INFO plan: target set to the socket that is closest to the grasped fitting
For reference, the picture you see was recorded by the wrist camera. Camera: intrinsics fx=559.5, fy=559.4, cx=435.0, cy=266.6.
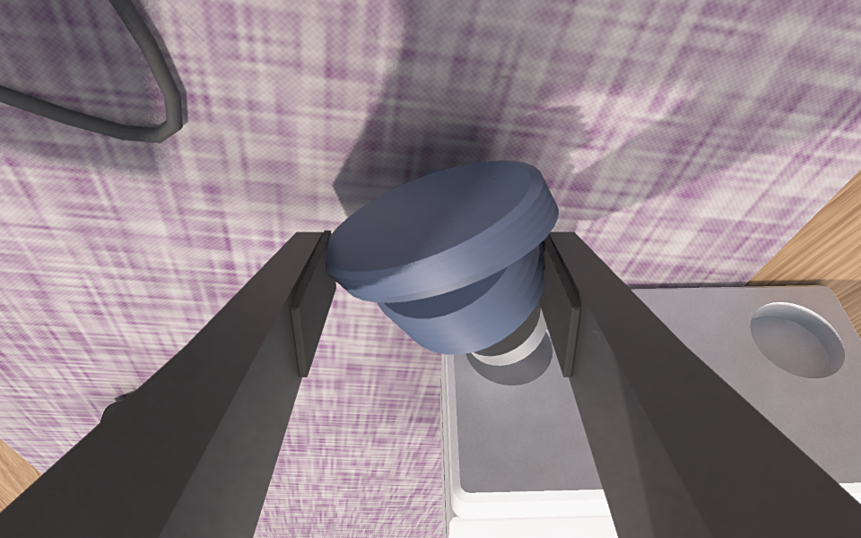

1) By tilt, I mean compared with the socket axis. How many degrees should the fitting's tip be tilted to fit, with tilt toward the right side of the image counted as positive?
-25.9°
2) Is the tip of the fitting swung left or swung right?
It's swung right.
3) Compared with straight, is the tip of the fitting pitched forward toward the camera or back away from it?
The tip is pitched back away from the camera.
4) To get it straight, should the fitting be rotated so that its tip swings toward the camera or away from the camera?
Toward the camera
